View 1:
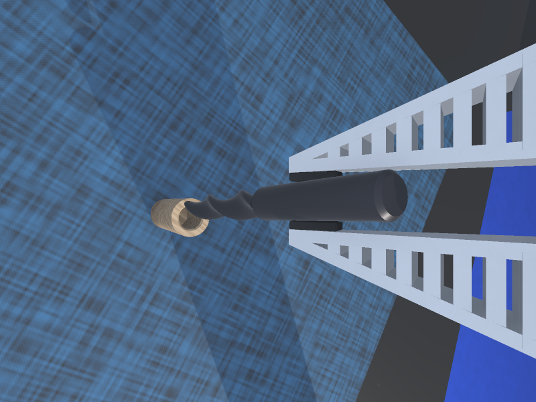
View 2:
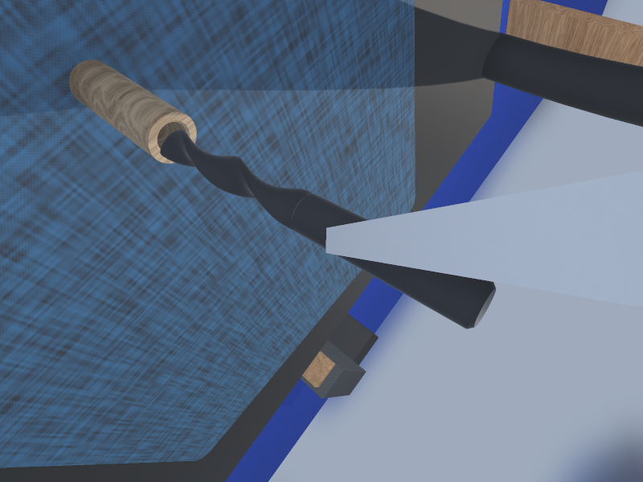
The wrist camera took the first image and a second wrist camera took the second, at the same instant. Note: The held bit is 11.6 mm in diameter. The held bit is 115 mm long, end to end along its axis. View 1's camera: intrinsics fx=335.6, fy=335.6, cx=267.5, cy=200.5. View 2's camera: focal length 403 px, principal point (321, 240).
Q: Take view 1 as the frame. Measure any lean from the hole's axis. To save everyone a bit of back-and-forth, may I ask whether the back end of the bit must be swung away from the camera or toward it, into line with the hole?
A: Toward
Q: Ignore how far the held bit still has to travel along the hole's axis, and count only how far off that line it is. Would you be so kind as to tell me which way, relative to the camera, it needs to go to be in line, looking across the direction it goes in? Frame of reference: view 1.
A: Away from the camera
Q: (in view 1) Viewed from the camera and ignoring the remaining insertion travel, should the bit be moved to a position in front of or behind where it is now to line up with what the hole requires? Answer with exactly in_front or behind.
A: behind
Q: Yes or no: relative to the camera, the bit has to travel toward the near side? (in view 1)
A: No
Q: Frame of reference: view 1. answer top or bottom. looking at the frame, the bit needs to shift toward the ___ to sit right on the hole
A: bottom
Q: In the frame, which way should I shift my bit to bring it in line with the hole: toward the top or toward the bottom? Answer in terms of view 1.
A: bottom
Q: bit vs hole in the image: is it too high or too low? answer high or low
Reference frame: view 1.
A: high
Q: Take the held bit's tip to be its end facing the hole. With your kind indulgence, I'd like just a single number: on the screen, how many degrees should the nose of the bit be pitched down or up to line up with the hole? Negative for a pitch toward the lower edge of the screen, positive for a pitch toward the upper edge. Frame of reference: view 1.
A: +3.0°
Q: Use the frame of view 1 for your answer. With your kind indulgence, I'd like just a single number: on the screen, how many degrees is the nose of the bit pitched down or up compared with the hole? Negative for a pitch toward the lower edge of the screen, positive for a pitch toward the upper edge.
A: -3.0°
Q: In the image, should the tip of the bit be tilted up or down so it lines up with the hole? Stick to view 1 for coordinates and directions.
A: up
